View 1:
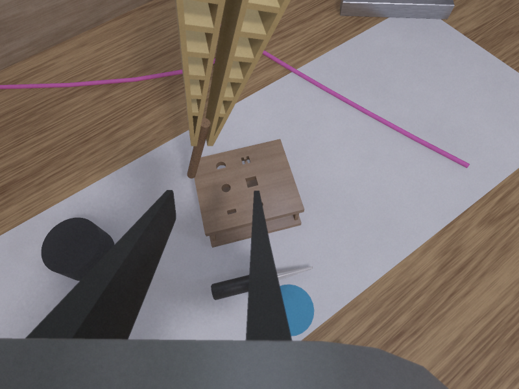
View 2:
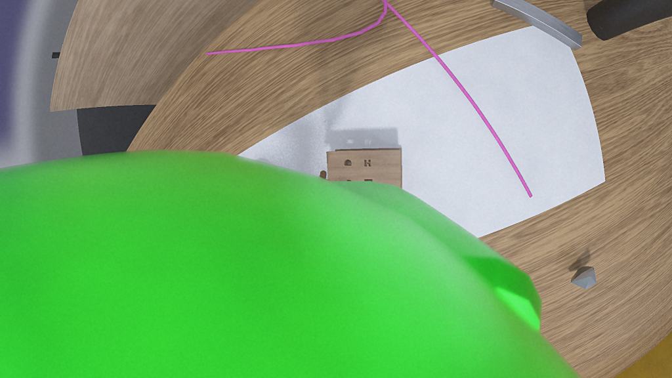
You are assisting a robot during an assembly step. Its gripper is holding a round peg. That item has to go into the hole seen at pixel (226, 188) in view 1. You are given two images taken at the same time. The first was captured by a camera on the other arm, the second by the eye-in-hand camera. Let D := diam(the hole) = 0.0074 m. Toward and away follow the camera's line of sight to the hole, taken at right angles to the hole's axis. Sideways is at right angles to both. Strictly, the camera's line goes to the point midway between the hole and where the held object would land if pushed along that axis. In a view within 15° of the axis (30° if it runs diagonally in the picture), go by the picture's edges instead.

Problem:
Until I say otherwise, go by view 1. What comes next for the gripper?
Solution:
Tilt the round peg's rear end 17° left and 9° farther from the camera, pivoting on its tip. Shift the round peg 21.9 mm right and 15.0 mm closer to the camera. Then slide it straight in.
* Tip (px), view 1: [191, 174]
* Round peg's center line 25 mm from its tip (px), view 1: [195, 159]
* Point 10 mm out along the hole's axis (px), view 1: [224, 182]
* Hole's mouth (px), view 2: [348, 183]
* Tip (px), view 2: [323, 173]
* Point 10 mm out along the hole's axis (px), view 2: [346, 185]
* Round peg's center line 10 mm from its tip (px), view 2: [322, 176]
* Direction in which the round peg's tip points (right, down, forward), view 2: [0.00, -0.34, 0.94]
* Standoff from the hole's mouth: 11.4 mm
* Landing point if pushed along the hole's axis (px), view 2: [327, 171]
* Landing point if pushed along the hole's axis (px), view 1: [194, 181]
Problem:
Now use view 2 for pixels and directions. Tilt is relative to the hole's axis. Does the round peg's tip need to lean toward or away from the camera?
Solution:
It needs to lean toward the camera.
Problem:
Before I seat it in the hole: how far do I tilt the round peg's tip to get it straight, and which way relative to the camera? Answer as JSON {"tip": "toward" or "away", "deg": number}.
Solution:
{"tip": "toward", "deg": 12}
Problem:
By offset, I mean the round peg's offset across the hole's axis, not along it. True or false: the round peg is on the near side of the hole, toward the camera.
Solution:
False
